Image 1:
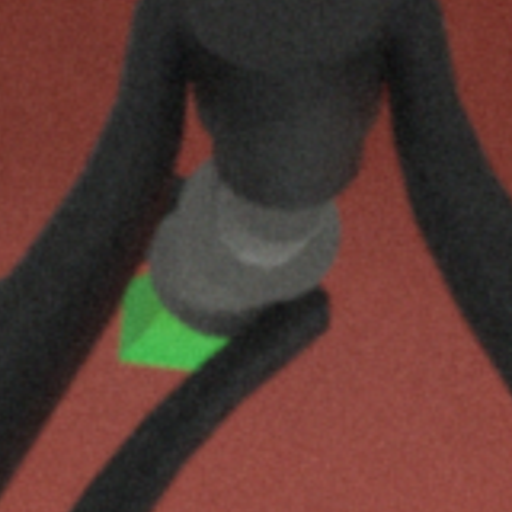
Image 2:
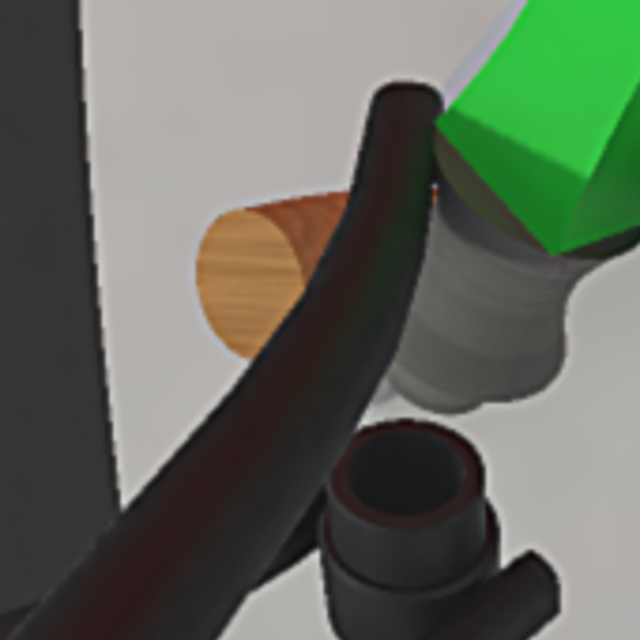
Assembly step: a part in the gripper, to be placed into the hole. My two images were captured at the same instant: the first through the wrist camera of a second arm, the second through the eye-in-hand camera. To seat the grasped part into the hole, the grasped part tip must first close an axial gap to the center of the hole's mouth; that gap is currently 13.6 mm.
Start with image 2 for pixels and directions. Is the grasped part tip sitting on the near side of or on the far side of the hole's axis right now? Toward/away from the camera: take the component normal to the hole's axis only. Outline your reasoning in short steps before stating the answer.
Image 2: tip at (434, 370), hole at (405, 472)
Image 1: tip at (278, 200), hole at (287, 151)
Let g be the gap along the axis, d the offset away from image 2's camera, and s the offset to the right in image 2
s ≈ 3.3 mm
In image 2 it looks 9.8 mm out along the axis: 0.66 g + 0.75 d - 0.01 s = 9.8
In image 1 it looks 5.8 mm out along the axis: 0.62 g - 0.48 d - 0.63 s = 5.8
Solving: g = 13.6 mm, d = 1.1 mm
=> far side
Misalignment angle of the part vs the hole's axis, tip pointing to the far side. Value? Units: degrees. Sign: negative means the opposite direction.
+4
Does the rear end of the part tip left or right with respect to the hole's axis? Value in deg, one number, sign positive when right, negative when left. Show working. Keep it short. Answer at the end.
Tip at (434, 370)
30 mm back along its center line: (559, 148)
If it were straight, that would be at (428, 116)
The difference has a component of 129.9 px right
At about 11.84 px/mm, that's 129.9 / 11.84 = 11.0 mm
Its rear end leans asin(11.0 / 30) = 22° that way, so its tip points left
=> +22
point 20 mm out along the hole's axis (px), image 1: (287, 253)
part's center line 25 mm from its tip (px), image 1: (227, 262)
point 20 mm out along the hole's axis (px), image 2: (398, 331)
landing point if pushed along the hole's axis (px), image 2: (437, 463)
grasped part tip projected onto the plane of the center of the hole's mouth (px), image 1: (278, 127)
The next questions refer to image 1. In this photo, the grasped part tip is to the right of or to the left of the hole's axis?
left
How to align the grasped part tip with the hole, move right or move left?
right
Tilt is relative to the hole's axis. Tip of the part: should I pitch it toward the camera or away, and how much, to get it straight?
Away, 15°
